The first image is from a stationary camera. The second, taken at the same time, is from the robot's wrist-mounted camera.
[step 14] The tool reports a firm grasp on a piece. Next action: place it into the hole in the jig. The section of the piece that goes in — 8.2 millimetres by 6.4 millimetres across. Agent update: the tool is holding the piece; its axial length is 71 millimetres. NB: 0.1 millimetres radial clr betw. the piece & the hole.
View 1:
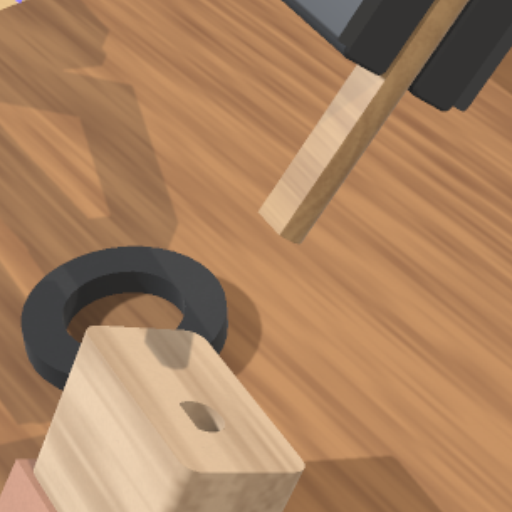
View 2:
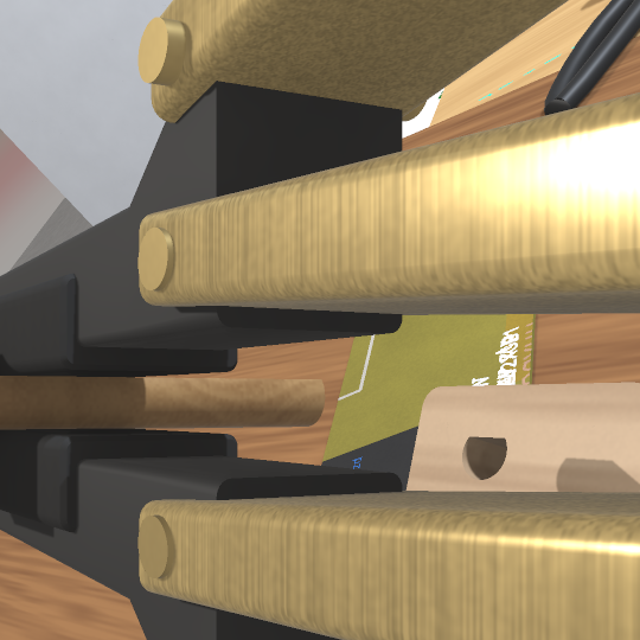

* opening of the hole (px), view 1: (200, 416)
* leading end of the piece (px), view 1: (279, 228)
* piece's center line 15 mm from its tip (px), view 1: (335, 144)
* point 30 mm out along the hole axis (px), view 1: (270, 258)
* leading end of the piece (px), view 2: (306, 397)
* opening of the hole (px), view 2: (484, 453)
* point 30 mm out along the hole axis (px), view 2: (328, 405)
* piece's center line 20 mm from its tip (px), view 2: (178, 396)
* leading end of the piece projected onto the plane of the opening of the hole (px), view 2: (489, 453)
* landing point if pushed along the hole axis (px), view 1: (198, 412)
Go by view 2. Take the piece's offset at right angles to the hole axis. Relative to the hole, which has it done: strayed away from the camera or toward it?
toward
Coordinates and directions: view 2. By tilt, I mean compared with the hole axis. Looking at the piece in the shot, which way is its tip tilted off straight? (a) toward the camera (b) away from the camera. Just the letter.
b
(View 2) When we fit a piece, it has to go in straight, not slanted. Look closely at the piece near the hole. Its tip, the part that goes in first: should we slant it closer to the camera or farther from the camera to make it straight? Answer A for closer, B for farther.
A
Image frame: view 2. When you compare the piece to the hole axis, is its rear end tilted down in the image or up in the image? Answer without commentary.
down
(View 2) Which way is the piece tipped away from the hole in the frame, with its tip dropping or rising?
rising
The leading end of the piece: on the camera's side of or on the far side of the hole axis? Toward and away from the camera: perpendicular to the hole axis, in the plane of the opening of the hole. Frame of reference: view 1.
far side
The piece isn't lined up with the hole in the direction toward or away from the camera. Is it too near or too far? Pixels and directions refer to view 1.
Too far
